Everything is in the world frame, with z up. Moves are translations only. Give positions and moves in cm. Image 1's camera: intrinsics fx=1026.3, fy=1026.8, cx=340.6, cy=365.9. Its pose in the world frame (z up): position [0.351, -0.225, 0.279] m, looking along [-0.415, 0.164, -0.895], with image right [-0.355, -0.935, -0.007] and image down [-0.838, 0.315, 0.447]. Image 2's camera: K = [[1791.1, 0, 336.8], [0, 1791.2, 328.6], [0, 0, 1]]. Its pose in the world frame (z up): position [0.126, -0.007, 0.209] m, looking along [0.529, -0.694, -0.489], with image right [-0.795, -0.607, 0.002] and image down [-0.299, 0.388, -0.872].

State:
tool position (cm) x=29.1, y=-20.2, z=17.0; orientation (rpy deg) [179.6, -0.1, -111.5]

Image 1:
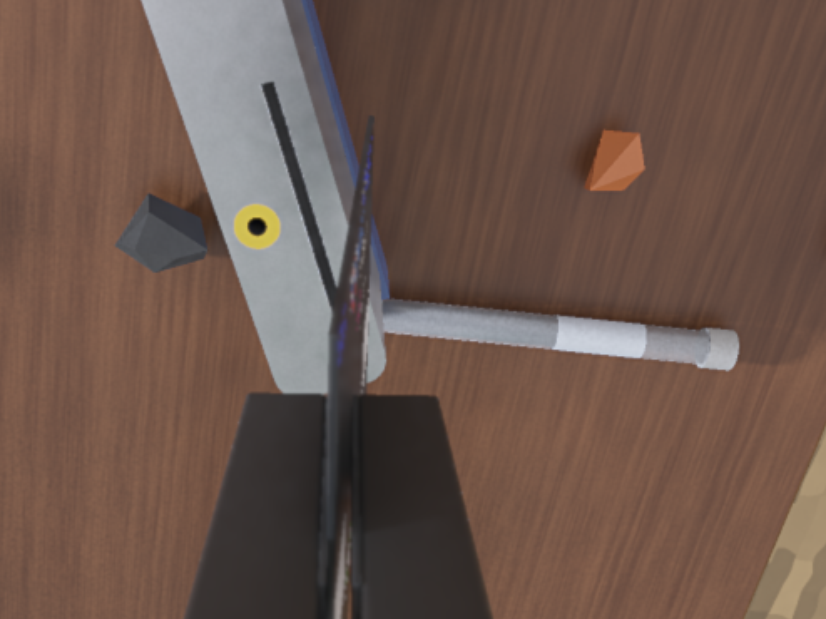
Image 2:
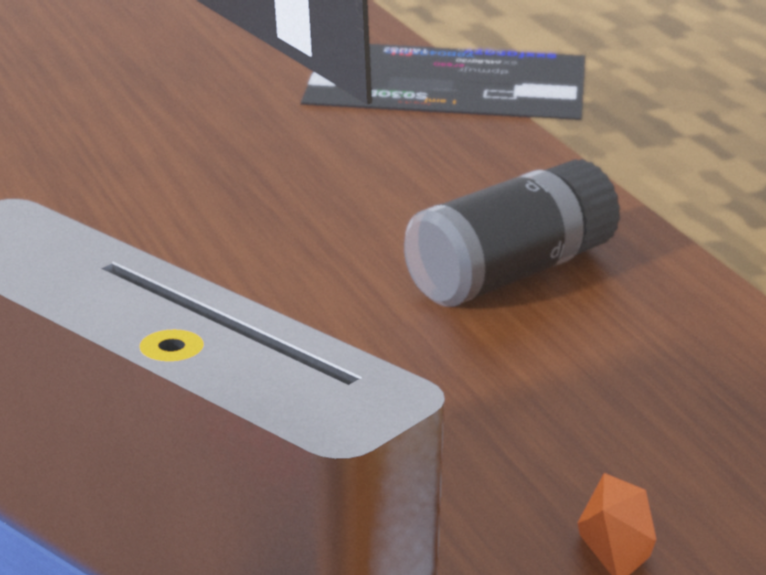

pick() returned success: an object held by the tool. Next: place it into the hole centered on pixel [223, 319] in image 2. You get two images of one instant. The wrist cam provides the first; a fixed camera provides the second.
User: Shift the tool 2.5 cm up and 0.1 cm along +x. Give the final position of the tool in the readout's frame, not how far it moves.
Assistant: x=29.2, y=-20.2, z=19.5

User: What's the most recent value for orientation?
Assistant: [179.6, -0.1, -111.5]
